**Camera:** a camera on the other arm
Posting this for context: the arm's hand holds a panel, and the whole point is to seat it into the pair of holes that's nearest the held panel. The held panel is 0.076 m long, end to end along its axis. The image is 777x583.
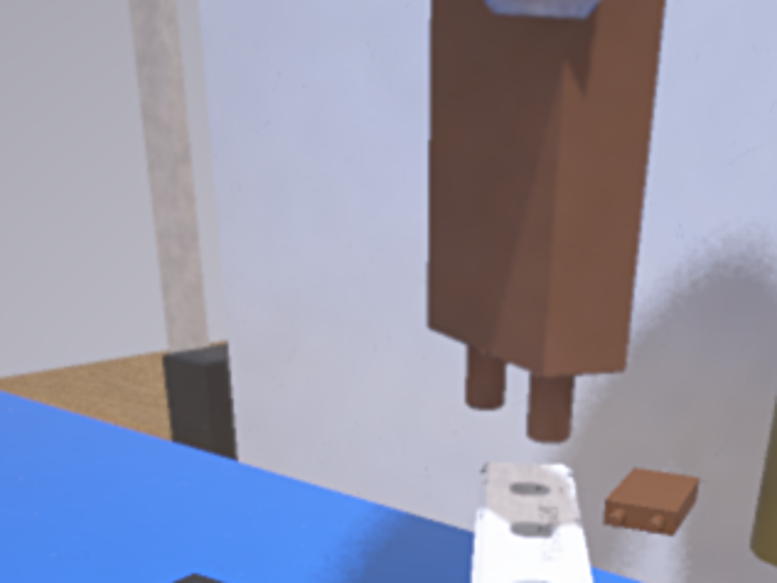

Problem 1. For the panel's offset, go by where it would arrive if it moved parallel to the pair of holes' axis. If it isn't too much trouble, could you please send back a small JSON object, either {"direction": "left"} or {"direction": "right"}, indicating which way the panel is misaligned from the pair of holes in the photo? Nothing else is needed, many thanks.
{"direction": "left"}
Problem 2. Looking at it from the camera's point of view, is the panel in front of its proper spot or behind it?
front
